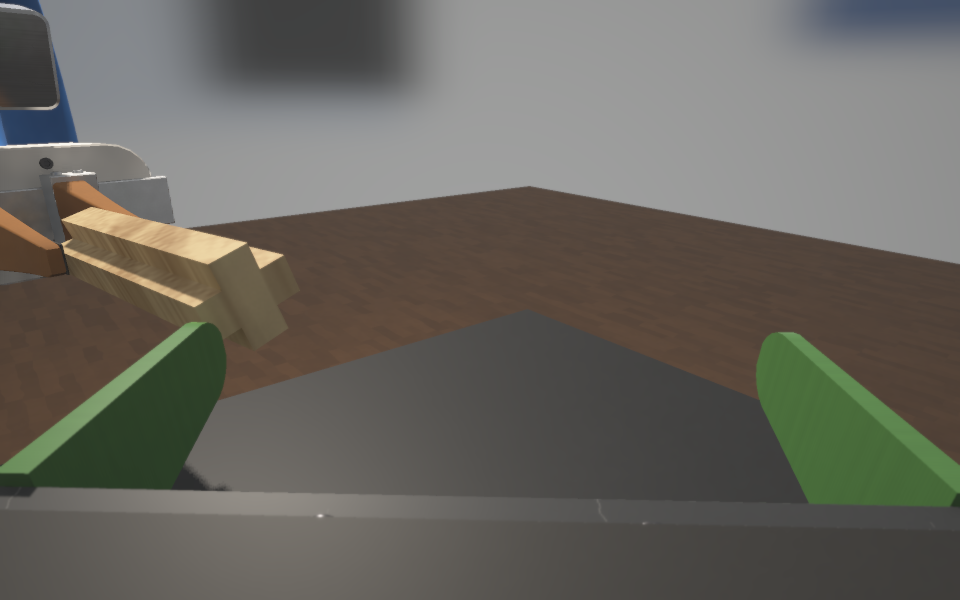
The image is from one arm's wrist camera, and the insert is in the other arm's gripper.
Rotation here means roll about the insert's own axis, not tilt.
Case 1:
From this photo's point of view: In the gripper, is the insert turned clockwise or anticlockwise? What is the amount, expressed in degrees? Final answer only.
anticlockwise, 18°
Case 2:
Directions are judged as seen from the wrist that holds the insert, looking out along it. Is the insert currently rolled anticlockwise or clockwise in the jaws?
clockwise
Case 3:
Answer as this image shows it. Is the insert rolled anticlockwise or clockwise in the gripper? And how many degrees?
anticlockwise, 18°
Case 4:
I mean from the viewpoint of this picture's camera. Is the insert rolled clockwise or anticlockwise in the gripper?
anticlockwise
